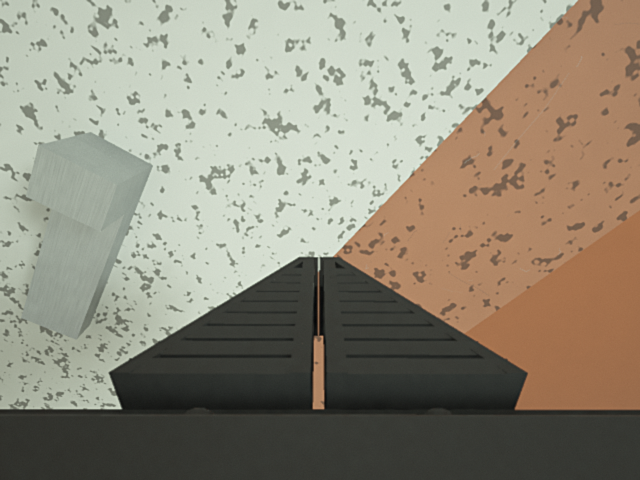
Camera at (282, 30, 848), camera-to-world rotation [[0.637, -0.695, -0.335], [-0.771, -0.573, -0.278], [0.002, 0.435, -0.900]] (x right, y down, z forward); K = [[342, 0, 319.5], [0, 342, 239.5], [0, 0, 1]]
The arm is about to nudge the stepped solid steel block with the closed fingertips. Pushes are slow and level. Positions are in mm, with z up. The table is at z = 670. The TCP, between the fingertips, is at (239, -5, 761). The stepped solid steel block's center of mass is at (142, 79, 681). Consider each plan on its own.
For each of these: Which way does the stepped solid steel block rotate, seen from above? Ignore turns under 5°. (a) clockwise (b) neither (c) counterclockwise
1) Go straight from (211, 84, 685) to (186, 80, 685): b
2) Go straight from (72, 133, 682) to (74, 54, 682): c
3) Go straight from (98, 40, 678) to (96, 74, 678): a
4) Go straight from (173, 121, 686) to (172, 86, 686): a
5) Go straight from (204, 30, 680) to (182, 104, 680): c
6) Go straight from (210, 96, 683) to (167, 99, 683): c
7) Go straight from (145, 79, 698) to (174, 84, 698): b
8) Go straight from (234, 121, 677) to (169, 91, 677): b
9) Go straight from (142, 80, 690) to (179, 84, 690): b
